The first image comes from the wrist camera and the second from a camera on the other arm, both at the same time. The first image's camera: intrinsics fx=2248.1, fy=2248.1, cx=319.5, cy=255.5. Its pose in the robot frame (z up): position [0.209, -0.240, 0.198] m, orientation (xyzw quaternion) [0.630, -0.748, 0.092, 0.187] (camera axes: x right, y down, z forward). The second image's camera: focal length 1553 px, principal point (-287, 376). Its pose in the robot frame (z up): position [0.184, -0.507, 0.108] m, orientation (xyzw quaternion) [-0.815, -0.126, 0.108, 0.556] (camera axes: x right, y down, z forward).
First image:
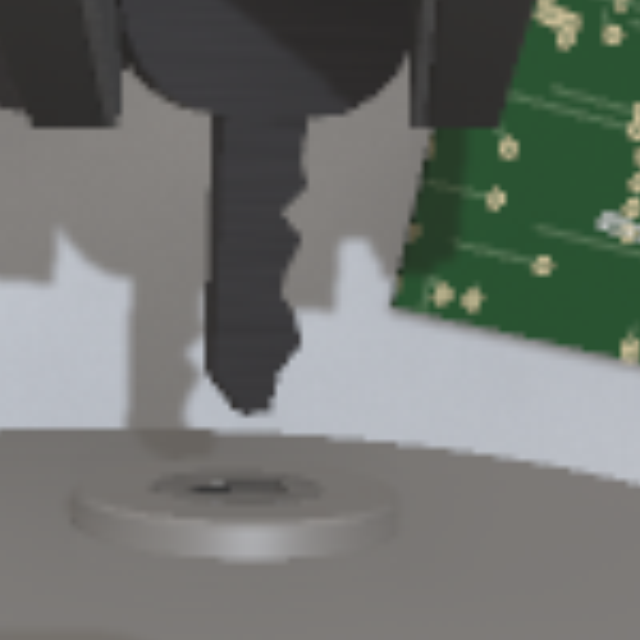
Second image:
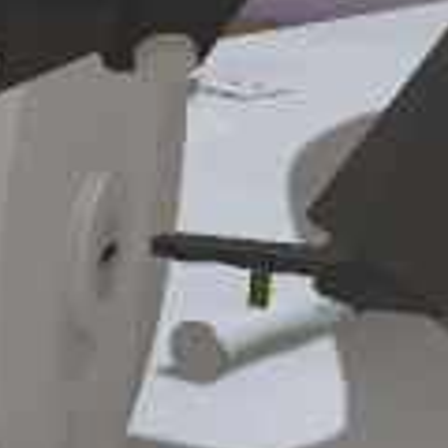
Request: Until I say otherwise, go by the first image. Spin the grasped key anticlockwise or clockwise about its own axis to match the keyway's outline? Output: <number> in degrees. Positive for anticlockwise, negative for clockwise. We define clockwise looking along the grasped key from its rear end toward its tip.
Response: -1

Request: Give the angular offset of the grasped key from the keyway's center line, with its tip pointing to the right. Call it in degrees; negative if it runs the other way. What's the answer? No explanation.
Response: 0

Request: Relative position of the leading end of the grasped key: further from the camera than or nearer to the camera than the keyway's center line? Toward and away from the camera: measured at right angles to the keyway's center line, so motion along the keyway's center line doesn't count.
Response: nearer

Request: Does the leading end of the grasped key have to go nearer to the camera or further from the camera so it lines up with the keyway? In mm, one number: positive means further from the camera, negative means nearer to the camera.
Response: 2
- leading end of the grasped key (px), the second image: (152, 244)
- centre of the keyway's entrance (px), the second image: (108, 254)
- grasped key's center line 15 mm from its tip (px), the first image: (258, 207)

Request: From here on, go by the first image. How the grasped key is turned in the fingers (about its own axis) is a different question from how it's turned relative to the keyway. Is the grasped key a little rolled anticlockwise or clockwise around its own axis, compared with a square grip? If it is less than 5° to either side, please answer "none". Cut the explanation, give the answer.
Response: anticlockwise
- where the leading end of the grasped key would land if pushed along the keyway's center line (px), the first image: (249, 493)
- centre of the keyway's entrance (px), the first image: (237, 487)
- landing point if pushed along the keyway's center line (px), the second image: (108, 239)

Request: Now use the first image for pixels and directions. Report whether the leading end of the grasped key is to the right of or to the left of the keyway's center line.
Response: right

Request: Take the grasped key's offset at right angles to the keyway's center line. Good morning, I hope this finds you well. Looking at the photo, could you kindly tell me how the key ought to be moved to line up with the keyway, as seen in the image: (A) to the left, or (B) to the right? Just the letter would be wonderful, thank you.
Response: A
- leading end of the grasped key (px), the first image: (251, 411)
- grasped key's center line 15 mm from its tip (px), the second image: (266, 256)
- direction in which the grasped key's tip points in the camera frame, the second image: [-0.87, -0.15, 0.48]
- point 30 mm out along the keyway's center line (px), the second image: (336, 280)
